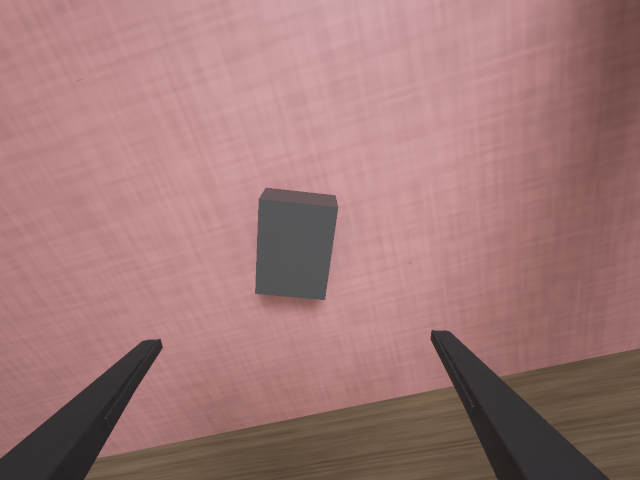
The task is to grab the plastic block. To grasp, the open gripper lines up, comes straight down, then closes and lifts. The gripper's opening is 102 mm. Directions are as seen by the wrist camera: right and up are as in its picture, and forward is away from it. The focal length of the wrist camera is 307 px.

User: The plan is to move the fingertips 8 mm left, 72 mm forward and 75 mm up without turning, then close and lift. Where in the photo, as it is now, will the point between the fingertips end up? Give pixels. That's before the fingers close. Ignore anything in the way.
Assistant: (293, 178)

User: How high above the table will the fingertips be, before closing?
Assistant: 10 mm

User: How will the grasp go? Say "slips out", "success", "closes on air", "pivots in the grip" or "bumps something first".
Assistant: closes on air
